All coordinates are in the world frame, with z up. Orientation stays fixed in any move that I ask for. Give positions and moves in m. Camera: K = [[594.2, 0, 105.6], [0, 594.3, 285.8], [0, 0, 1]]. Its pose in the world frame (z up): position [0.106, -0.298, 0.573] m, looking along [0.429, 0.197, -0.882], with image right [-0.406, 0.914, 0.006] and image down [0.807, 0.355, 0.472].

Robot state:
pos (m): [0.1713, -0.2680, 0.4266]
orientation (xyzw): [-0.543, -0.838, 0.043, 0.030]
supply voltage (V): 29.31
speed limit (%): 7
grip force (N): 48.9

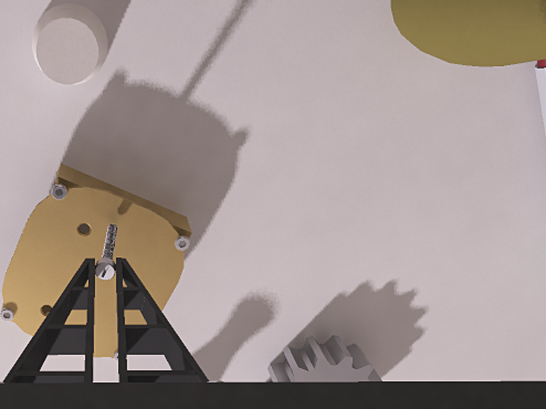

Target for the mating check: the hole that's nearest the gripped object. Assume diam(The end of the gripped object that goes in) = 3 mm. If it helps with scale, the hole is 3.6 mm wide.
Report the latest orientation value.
[-0.543, -0.838, 0.043, 0.030]
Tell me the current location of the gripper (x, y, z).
[0.1713, -0.2680, 0.4266]
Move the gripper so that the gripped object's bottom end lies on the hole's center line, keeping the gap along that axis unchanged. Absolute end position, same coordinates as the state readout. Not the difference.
[0.1763, -0.2753, 0.4266]
